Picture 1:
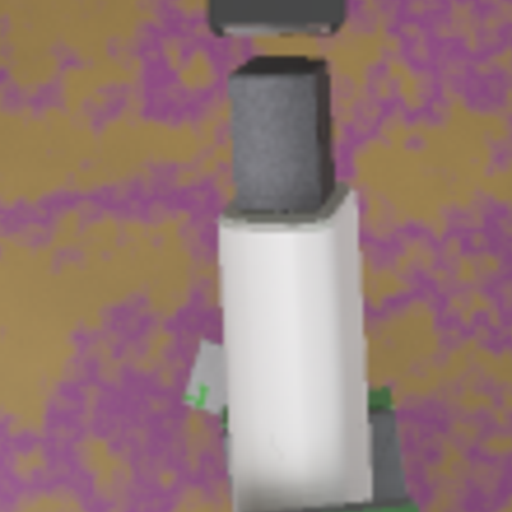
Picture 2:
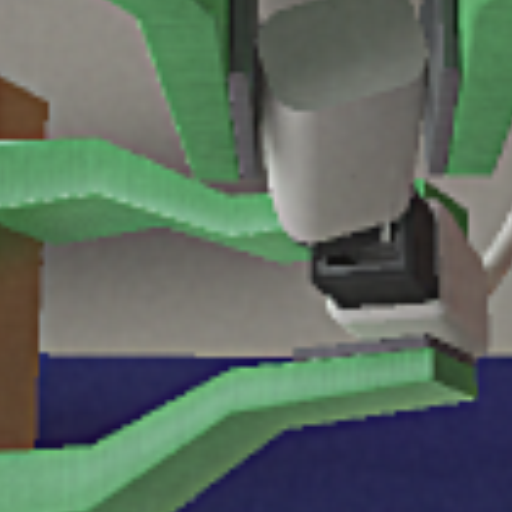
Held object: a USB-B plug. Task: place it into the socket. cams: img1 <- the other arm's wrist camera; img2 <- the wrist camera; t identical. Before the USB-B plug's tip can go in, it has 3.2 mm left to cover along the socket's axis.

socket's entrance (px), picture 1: [275, 30]
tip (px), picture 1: [280, 64]
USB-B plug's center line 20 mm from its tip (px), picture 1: [293, 289]
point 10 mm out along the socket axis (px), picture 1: [279, 144]
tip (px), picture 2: [339, 223]
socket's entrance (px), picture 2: [360, 231]
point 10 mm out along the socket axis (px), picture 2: [338, 208]
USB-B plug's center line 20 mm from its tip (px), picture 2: [340, 164]
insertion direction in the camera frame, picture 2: [0.34, 0.29, 0.89]
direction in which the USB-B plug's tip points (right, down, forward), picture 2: [0.08, 0.33, 0.94]
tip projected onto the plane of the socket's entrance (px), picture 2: [346, 230]
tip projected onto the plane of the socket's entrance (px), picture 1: [279, 28]
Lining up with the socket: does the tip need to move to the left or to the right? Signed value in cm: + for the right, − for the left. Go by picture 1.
0.0
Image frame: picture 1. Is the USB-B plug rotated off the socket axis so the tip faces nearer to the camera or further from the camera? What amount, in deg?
15 degrees nearer
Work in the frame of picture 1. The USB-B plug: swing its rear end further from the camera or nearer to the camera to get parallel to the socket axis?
nearer
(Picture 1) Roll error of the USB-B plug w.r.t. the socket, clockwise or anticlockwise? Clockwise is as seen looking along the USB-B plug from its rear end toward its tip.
anticlockwise
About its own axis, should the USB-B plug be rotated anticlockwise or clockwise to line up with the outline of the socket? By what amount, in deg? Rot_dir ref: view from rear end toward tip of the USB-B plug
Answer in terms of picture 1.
16 degrees clockwise
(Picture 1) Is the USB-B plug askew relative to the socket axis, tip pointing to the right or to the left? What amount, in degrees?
1 degree left
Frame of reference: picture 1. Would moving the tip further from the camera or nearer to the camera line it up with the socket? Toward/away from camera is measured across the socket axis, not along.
further
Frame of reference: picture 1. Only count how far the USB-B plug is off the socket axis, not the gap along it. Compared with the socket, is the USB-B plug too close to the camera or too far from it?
Too close
